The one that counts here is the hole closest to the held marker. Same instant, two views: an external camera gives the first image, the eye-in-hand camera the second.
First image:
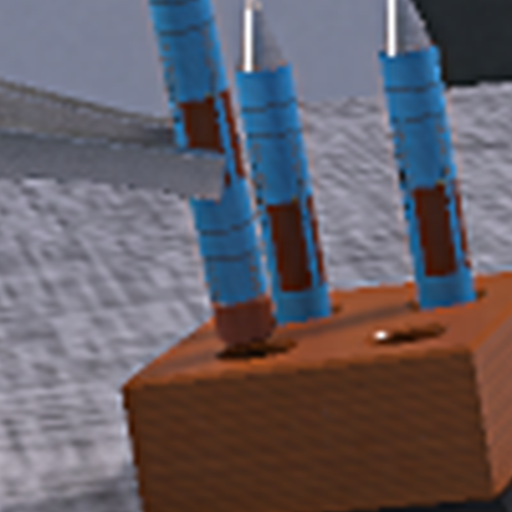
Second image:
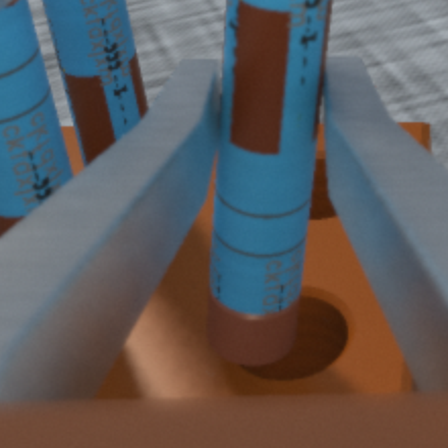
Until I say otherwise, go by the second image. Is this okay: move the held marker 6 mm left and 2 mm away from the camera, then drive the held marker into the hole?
No. That move goes the wrong way. Swing the held marker's rear end 11.1 degrees left, pivoting on its leading end. Move the held marker 6 mm right and 2 mm away from the camera. Then slide it straight in.

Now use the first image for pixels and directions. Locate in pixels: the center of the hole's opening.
[257, 350]

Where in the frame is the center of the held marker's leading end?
[247, 335]

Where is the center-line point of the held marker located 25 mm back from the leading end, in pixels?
[225, 228]

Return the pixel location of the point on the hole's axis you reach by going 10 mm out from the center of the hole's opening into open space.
[250, 304]

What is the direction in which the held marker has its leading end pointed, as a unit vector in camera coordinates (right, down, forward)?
[0.15, 0.93, 0.33]

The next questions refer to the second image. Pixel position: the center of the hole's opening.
[290, 331]

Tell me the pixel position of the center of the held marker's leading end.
[250, 337]

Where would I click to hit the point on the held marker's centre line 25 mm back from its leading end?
[262, 196]

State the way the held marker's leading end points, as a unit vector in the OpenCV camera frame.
[-0.09, 0.87, 0.49]

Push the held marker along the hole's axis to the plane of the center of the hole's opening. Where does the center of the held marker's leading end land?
[252, 348]

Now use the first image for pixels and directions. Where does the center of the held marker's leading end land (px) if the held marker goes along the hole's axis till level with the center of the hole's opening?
[249, 346]
